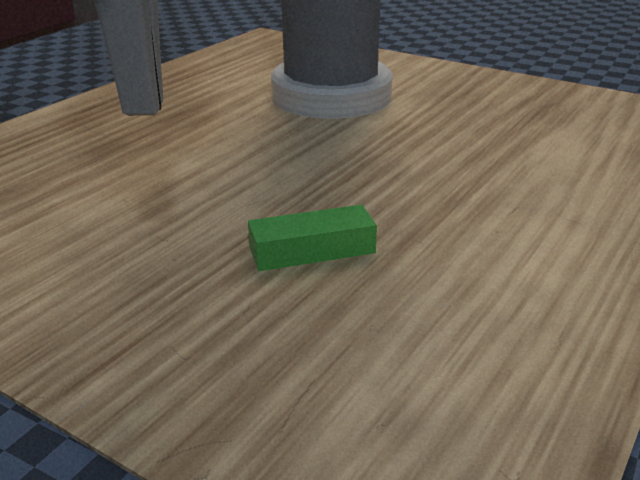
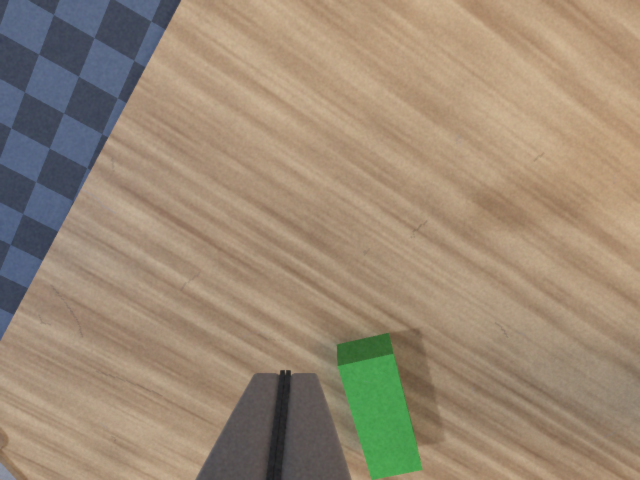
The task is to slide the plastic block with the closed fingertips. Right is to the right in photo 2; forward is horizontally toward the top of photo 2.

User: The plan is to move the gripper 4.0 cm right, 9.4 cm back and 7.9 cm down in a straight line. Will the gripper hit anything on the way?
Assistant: Yes
